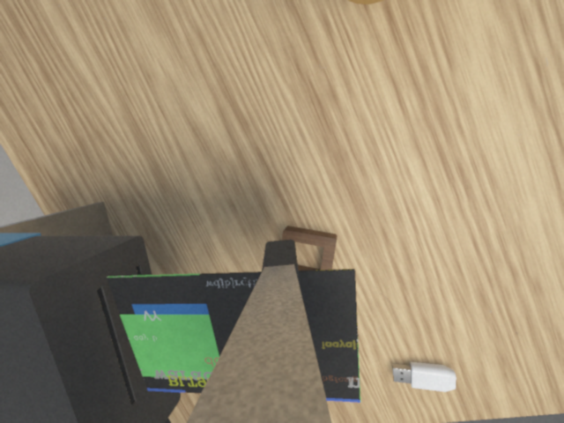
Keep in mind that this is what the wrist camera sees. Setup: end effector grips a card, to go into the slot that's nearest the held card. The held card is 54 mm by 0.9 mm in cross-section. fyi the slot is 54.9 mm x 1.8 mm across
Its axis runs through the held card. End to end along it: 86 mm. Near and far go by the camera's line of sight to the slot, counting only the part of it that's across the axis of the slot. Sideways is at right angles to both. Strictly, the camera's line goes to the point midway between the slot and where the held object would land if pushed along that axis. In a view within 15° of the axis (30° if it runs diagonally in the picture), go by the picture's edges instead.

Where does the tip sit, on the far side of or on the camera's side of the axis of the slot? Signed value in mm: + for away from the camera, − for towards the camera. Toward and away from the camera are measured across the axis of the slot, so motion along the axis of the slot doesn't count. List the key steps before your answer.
Tip at (129, 337), slot at (117, 349)
Gap along the axis ≈ 7.1 mm
Pushed straight in, it lands at (114, 335)
Its miss has a component of 8.5 px towards the camera
Scale that way ≈ 1.95 px/mm
Offset = 8.5 / 1.95 = 4.4 mm
Answer: -4.4

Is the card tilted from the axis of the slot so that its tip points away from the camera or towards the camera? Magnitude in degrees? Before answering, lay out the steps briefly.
If it were straight, the card would be seen about 48° from end-on
It's seen about 51° from end-on
Its back end leans 51 - 48 = 3° away from the camera, so its tip points towards the camera
Answer: 3° towards

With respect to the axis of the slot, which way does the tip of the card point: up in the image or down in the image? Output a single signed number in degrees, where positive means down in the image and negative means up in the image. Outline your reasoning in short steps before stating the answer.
Tip at (129, 337)
50 mm back along its center line: (253, 339)
If it were straight, that would be at (248, 353)
The difference has a component of 14.5 px up in the image
At about 3.29 px/mm, that's 14.5 / 3.29 = 4.4 mm
Its back end leans asin(4.4 / 50) = 5° that way, so its tip points down in the image
Answer: +5

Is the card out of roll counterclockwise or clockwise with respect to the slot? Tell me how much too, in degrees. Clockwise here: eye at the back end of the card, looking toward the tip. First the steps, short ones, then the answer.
Across its tip, its midline runs from (108, 280) to (147, 387)
Matched to the slot, that would run from (111, 278) to (144, 390)
So it's rolled about 3° counterclockwise
Answer: 3° counterclockwise

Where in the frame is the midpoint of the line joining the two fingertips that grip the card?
(289, 334)

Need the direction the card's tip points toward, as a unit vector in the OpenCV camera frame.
[-0.98, 0.07, 0.17]

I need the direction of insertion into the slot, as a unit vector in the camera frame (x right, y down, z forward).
[-0.96, 0.03, 0.27]

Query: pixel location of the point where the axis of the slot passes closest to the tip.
(132, 351)
